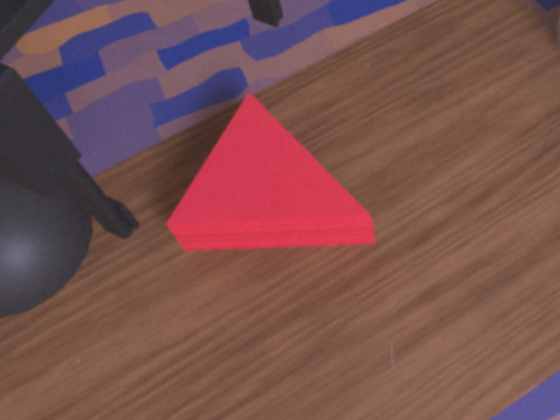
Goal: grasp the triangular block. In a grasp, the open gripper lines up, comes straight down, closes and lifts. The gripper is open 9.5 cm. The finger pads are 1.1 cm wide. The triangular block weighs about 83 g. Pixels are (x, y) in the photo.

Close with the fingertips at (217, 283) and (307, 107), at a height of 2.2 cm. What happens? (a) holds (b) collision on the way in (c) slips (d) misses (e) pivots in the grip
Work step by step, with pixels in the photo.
Way in: clear.
The fingers overlap it by 0.9 cm from their tips.
Width at the pads: 5.2 cm
Once gripped, the pads press on it about 25° from head-on.
Weight: about 83 g
Center of mass: (267, 189), 0.1 cm horizontally from the middle of where it's gripped
The pads can hold that.
Answer: a
